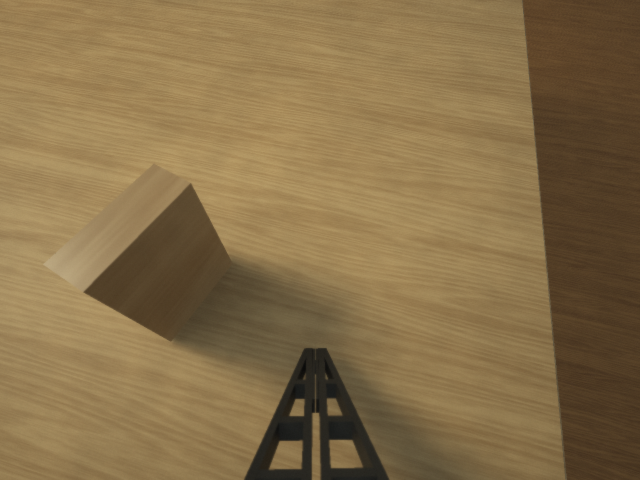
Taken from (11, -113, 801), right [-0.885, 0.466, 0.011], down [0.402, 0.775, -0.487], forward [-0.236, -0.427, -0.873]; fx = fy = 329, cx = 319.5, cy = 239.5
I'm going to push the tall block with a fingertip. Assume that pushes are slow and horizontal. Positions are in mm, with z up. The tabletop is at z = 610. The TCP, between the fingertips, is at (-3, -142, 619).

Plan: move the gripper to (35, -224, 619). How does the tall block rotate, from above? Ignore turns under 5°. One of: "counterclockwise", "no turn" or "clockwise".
counterclockwise
